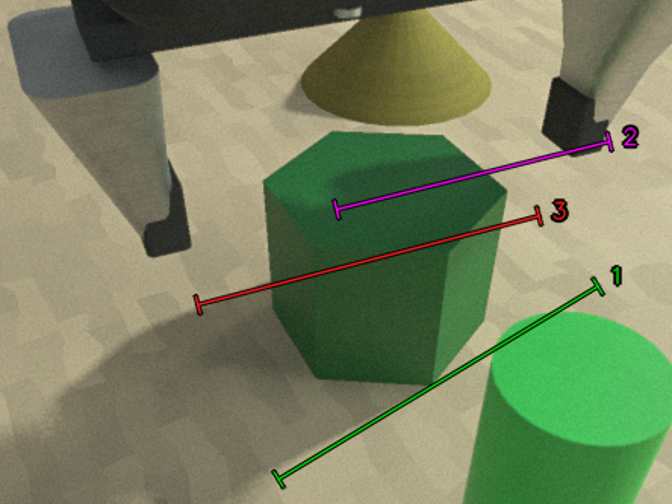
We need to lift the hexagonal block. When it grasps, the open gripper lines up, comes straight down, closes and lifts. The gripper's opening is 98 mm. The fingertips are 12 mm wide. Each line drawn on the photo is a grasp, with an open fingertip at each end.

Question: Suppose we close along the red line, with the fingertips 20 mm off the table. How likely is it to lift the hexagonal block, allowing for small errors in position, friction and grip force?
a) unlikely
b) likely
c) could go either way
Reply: b
